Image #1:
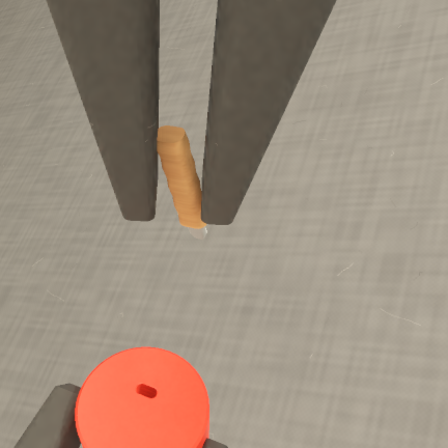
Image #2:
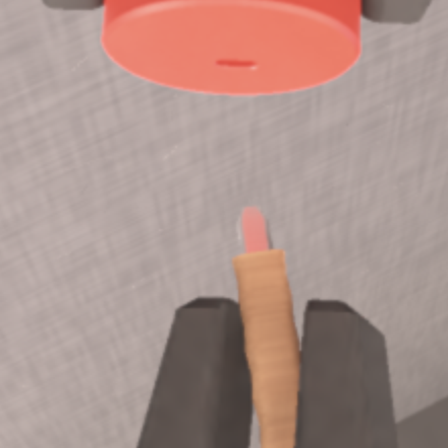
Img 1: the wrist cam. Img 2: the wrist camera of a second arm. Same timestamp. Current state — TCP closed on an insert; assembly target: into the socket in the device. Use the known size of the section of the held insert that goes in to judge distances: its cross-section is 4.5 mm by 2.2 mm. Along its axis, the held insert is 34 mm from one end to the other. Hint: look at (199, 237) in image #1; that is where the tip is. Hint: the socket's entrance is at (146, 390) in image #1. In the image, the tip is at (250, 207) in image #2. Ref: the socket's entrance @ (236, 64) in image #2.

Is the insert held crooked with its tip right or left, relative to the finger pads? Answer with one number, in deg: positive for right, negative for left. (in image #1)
14
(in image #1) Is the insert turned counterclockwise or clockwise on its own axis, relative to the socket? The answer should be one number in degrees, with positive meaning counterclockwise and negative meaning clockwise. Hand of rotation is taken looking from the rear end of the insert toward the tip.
-1
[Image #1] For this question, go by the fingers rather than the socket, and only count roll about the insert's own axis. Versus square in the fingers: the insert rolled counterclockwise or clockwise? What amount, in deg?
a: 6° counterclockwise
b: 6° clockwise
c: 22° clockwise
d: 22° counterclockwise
c
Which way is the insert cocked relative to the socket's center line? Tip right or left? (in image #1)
Right
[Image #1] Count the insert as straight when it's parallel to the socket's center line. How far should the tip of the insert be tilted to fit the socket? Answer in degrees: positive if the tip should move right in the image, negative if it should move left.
-10°
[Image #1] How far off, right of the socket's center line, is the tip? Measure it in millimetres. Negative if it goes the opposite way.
14.4
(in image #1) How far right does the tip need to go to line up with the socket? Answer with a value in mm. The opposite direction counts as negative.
-14.4
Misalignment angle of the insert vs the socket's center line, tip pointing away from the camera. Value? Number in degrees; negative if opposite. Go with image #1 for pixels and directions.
-4
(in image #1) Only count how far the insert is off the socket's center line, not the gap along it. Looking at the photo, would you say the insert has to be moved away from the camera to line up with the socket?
No
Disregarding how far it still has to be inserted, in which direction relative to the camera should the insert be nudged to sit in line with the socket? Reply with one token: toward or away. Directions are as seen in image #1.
toward
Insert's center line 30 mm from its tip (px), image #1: (173, 148)
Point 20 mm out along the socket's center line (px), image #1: (140, 347)
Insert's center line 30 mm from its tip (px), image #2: (286, 434)
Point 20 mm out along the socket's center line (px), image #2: (229, 237)
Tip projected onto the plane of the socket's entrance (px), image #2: (252, 161)
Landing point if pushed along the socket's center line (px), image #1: (199, 252)
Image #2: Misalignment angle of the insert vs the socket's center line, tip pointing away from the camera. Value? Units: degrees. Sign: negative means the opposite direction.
0
